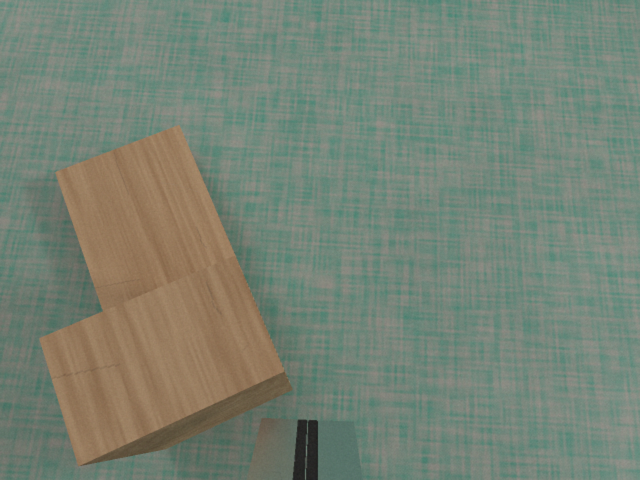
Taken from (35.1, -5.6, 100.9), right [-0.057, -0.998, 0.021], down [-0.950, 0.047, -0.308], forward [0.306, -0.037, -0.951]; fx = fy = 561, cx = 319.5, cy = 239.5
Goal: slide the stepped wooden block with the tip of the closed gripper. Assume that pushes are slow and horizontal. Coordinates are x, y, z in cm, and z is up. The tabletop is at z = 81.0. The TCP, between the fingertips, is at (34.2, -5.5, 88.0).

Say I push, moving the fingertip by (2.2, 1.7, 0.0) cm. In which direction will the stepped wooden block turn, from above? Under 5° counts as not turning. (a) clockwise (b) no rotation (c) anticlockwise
b

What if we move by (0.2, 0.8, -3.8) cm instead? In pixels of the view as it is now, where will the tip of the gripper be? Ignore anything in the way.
(276, 448)

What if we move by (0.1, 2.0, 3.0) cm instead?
(184, 475)
